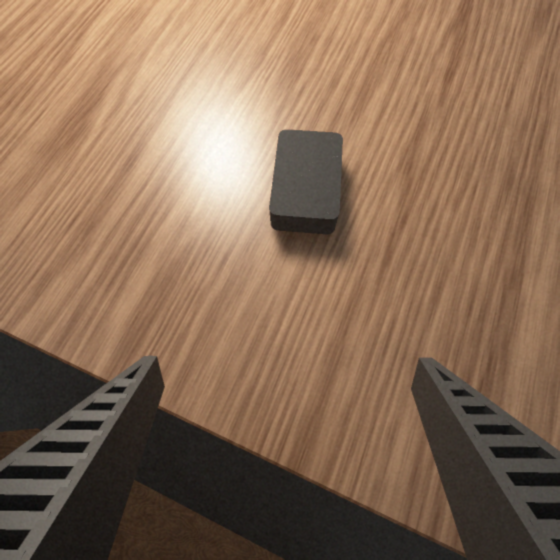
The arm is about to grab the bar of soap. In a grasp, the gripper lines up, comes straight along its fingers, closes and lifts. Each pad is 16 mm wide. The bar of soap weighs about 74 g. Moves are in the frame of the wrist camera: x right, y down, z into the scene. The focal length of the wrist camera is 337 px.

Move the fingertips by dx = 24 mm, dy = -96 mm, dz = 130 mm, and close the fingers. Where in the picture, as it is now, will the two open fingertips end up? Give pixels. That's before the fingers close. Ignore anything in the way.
[253, 197] and [376, 197]

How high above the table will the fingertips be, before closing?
18 mm

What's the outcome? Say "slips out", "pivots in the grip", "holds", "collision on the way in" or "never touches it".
holds
